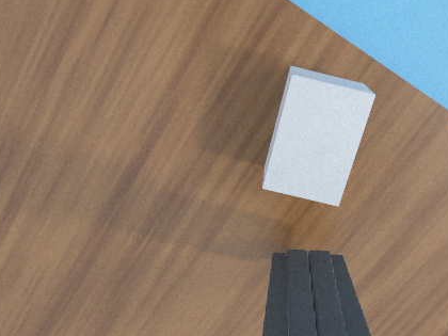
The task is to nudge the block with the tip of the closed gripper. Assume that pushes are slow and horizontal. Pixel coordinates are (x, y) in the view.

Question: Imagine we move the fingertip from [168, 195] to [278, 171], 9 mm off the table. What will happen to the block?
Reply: It slides, and turns counterclockwise by about 30° (seen from above).
